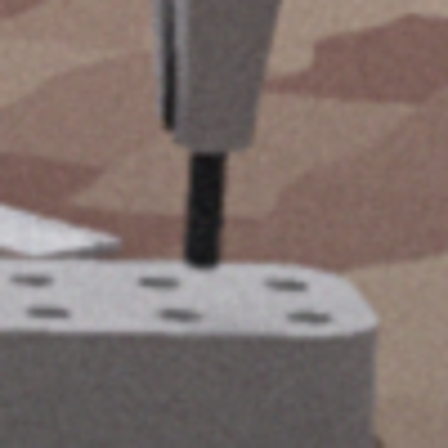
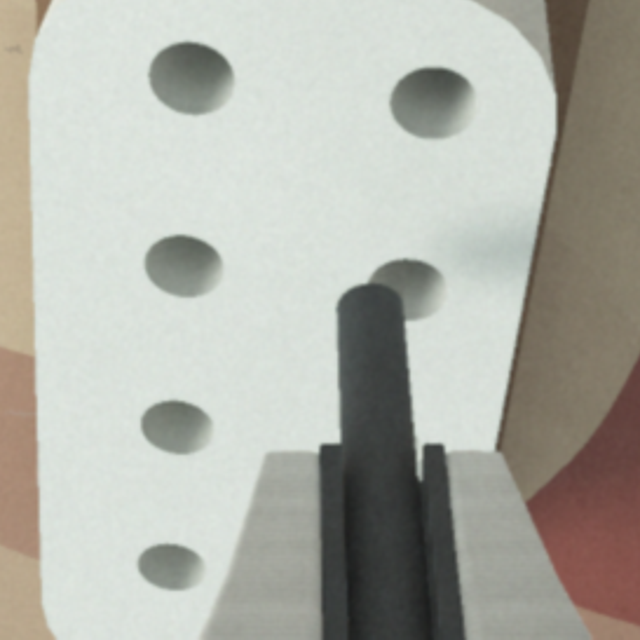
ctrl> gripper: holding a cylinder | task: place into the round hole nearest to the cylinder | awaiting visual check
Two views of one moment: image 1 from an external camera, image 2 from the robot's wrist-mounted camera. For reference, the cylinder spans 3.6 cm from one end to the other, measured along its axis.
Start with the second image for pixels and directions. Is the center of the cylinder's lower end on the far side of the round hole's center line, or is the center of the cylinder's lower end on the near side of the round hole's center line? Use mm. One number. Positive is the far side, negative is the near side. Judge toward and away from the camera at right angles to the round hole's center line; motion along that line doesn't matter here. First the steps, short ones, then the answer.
The second image: tip at (369, 304), round hole at (407, 290)
The first image: tip at (201, 266), round hole at (179, 315)
Let g be the gap along the axis, d the offset away from the second image's camera, and s the offset to the right in the second image
s ≈ -2.9 mm
In the second image it looks 1.2 mm out along the axis: 0.65 g + 0.76 d + 0.01 s = 1.2
In the first image it looks 6.8 mm out along the axis: 0.97 g - 0.06 d - 0.23 s = 6.8
Solving: g = 6.1 mm, d = -3.6 mm
So: -3.6
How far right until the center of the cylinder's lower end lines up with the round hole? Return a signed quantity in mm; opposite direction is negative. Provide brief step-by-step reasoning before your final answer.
Tip at (369, 304), round hole at (407, 290)
Gap along the axis ≈ 6.1 mm
Pushed straight in, it lands at (372, 253)
Its miss has a component of 36.3 px left
Scale that way ≈ 12.48 px/mm
Offset = 36.3 / 12.48 = 2.9 mm
So: 2.9
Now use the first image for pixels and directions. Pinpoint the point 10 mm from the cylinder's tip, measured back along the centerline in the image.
(206, 195)
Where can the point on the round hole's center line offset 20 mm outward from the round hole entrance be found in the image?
(185, 169)
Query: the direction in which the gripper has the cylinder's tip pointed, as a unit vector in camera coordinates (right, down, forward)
[-0.05, 1.00, 0.08]
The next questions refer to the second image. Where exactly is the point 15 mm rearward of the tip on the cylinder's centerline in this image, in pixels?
(378, 449)
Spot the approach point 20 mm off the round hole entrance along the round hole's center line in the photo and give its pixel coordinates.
(402, 477)
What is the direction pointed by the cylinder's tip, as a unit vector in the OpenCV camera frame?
[0.00, -0.52, 0.85]
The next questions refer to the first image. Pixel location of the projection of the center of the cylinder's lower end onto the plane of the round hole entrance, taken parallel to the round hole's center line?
(200, 310)
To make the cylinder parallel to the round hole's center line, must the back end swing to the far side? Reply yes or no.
yes
